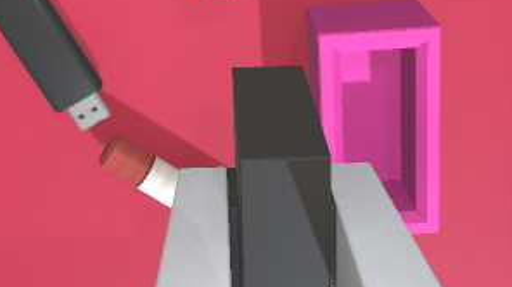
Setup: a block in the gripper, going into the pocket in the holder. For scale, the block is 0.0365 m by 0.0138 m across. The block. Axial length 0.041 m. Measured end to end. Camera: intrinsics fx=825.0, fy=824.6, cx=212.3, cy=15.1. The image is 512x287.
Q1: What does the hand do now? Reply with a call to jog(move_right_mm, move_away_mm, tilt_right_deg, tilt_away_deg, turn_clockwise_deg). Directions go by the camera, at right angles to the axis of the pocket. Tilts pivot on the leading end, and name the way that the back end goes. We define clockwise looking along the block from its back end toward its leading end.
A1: jog(23.1, 8.7, 0, 0, -2)

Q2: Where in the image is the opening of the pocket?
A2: [381, 137]

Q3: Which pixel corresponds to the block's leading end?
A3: [268, 150]

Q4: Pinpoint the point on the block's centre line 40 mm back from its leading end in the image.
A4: [285, 262]

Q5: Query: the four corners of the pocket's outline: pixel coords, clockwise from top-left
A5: [342, 55], [418, 50], [418, 215], [346, 219]

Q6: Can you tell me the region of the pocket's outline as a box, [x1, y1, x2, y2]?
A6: [342, 50, 418, 219]

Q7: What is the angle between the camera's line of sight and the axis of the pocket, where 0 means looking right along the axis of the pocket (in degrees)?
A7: 27°

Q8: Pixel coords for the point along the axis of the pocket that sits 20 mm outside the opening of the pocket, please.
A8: [402, 182]

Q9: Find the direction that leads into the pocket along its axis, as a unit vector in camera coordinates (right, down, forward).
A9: [0.00, -0.28, 0.96]

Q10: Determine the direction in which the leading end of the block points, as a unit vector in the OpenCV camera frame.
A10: [0.00, -0.28, 0.96]

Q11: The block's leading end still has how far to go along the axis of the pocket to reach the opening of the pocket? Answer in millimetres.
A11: 8.6 mm

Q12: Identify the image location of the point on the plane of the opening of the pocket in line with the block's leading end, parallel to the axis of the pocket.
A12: [265, 133]

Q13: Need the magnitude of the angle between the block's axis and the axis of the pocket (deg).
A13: 0°

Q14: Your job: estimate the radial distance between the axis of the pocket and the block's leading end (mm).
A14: 24.7 mm
